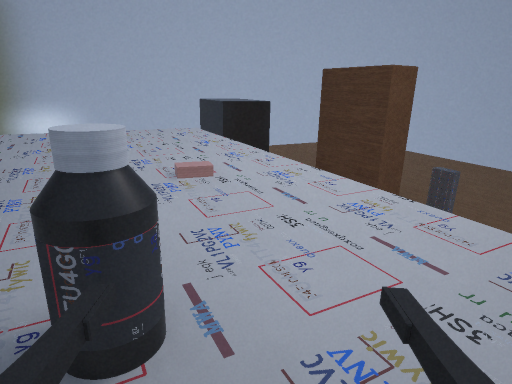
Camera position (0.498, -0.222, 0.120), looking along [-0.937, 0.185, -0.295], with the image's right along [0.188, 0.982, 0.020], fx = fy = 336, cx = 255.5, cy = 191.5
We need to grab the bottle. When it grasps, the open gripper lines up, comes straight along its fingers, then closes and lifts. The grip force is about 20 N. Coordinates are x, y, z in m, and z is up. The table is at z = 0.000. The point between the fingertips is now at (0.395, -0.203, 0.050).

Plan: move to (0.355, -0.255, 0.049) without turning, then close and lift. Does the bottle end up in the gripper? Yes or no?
Yes

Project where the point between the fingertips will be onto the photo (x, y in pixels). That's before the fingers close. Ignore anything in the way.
(118, 253)

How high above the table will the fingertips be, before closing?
0.049 m

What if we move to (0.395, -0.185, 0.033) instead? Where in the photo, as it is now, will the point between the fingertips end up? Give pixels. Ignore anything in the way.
(296, 326)

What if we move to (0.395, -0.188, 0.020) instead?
(287, 354)

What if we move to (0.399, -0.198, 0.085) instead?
(267, 201)

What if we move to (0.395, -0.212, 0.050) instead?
(223, 295)
